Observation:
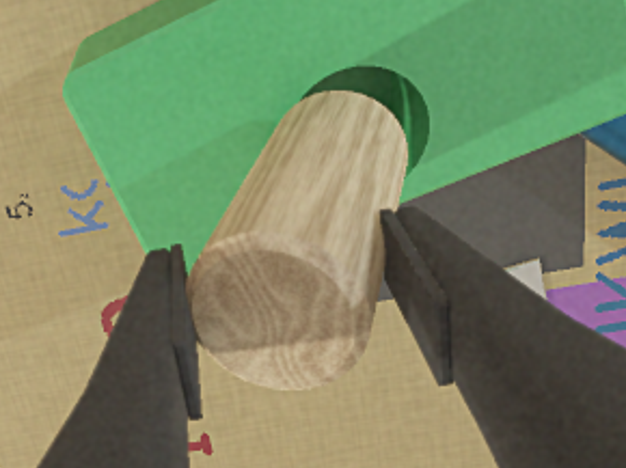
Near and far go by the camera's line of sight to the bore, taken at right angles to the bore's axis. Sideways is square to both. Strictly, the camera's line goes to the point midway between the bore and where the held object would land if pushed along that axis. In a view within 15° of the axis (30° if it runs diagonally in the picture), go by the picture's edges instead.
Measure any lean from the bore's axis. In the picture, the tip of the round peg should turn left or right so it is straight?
left
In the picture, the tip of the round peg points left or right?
right
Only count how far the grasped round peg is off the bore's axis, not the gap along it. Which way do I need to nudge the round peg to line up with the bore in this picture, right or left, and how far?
Right, 5 mm
